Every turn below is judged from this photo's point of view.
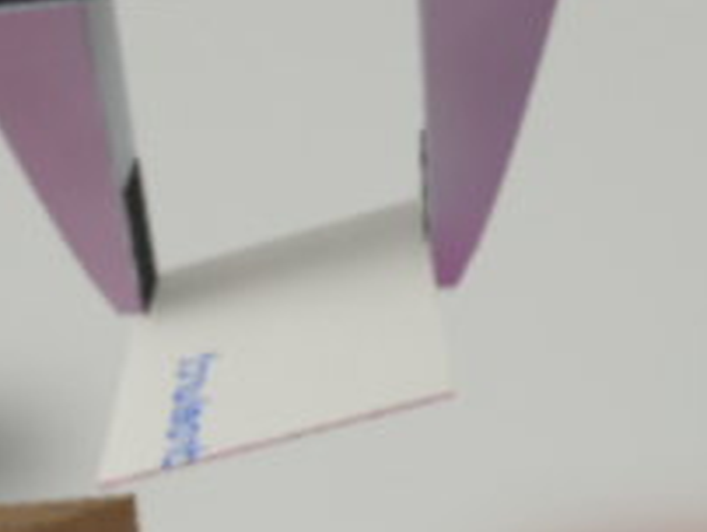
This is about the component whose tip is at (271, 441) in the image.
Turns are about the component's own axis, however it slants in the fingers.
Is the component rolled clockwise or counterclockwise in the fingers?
Counterclockwise

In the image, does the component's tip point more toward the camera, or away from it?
Toward
